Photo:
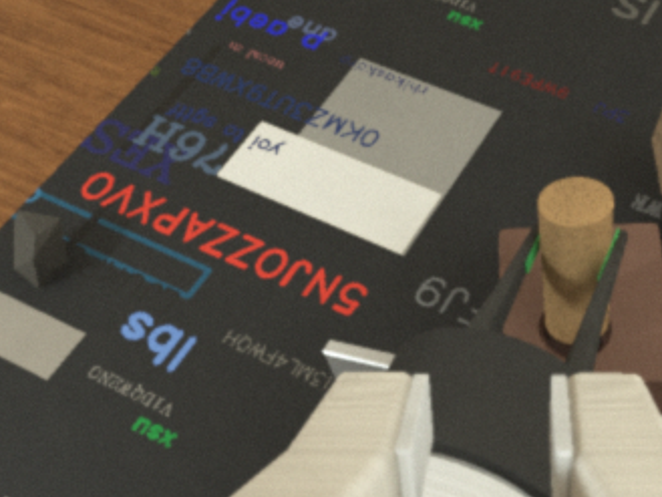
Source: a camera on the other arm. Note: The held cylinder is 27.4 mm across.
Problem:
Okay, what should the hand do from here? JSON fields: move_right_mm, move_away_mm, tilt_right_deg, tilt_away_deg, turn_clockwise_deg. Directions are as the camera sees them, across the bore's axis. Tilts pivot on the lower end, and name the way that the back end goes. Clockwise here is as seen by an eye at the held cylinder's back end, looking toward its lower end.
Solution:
{"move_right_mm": -0.4, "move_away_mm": -1.4, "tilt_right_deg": 6, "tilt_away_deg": -10, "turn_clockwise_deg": 0}
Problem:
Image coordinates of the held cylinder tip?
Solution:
(576, 320)
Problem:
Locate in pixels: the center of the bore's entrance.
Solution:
(575, 327)
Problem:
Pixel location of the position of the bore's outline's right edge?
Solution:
(606, 331)
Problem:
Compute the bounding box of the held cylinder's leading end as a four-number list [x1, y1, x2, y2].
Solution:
[545, 297, 608, 344]
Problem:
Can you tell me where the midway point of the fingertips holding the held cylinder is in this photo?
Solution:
(583, 227)
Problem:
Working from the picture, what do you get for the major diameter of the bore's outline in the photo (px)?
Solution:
64 px
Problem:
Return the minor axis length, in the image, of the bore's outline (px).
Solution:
55 px
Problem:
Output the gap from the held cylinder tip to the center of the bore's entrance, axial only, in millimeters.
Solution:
3.8 mm
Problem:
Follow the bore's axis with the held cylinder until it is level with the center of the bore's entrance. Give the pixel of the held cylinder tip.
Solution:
(576, 325)
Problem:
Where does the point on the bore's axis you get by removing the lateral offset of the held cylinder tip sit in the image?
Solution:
(575, 323)
